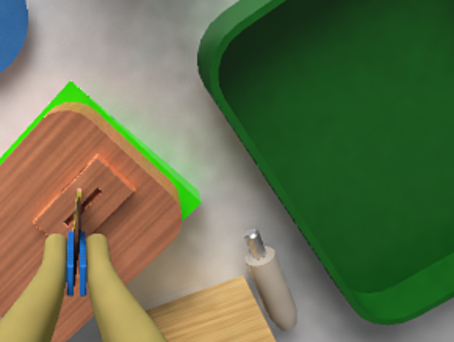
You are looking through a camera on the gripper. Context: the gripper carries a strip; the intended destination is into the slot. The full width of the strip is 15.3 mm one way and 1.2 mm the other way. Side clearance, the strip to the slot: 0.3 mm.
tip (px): [76, 211]
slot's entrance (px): [82, 207]
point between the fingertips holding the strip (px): [76, 244]
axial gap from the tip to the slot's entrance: 1 mm
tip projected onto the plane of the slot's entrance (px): [76, 211]
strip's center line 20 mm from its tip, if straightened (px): [68, 234]
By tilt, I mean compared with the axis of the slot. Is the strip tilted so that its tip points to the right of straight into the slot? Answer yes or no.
no
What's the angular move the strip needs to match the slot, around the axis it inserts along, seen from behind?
36 degrees clockwise
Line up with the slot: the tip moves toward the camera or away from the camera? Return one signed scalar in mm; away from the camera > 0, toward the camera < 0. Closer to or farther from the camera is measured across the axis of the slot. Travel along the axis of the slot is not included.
-2
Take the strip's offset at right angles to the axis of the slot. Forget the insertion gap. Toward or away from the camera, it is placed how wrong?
Too far away from the camera
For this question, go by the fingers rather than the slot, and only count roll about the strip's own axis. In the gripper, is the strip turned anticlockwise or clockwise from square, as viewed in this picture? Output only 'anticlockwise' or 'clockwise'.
clockwise
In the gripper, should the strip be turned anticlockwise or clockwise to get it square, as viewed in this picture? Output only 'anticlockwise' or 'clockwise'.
anticlockwise
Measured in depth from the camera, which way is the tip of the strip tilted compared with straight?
Away from the camera
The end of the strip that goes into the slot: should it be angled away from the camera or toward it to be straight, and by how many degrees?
Toward the camera, 4°
